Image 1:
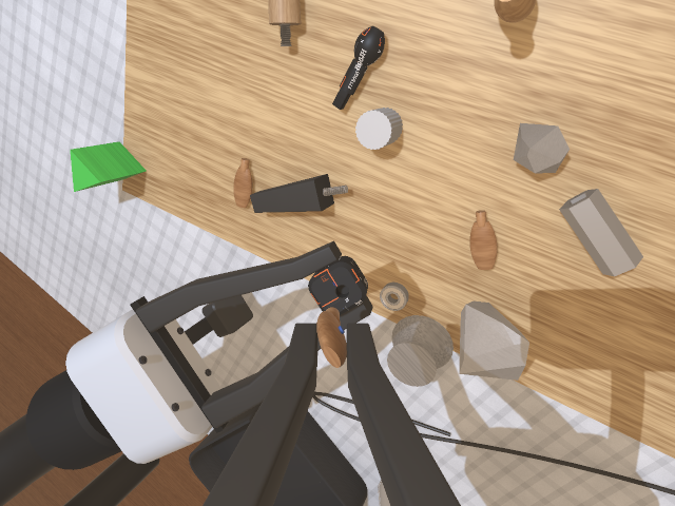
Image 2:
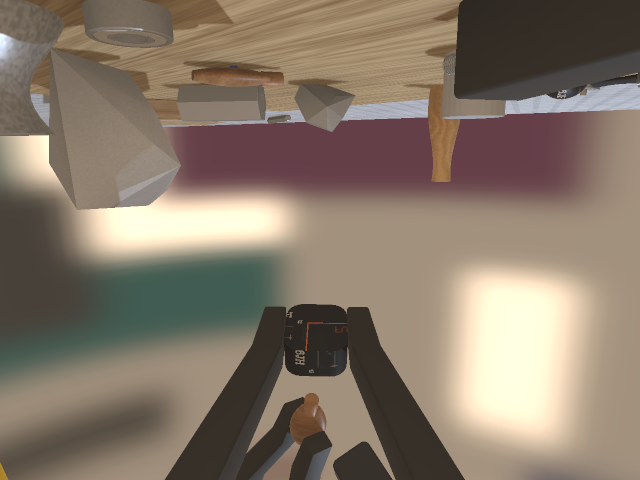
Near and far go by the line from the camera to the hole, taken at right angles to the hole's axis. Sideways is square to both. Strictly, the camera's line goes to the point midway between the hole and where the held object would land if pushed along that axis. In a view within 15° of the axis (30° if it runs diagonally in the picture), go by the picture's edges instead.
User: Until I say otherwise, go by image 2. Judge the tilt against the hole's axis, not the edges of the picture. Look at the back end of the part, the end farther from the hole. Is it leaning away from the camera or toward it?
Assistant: Away
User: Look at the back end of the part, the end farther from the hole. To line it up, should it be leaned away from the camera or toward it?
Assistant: Toward it
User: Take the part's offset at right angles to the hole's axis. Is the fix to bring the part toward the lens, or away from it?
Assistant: Away from the lens, 1.1 mm.
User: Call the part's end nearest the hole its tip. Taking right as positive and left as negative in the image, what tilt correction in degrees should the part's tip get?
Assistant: -5°
